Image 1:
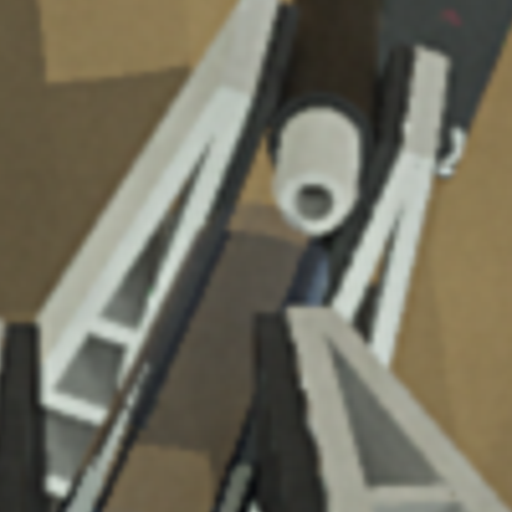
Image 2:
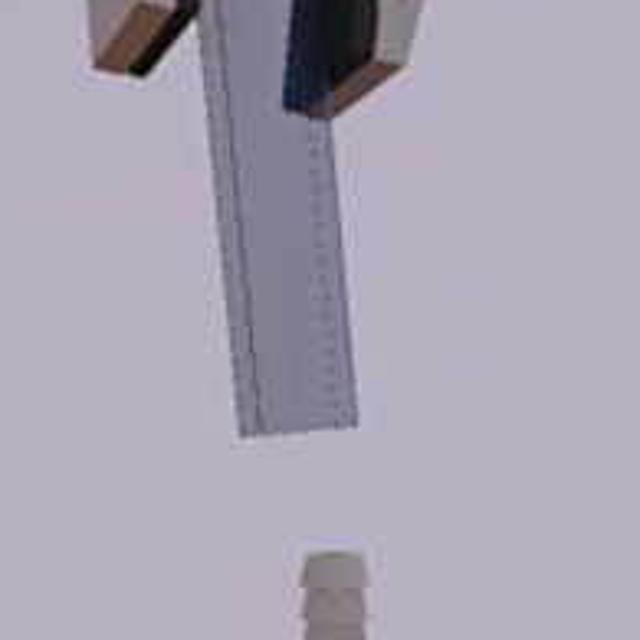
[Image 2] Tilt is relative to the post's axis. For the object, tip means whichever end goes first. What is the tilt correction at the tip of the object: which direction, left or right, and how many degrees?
Left, 5°
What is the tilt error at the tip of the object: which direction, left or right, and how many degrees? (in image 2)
Right, 5°
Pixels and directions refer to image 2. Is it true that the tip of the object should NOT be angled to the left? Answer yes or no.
no
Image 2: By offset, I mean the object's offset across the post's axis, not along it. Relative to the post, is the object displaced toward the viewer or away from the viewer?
Toward the viewer
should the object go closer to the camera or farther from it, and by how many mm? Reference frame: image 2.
farther from the camera, 2 mm
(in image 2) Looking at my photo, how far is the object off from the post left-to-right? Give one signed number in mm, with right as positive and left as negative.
-3 mm
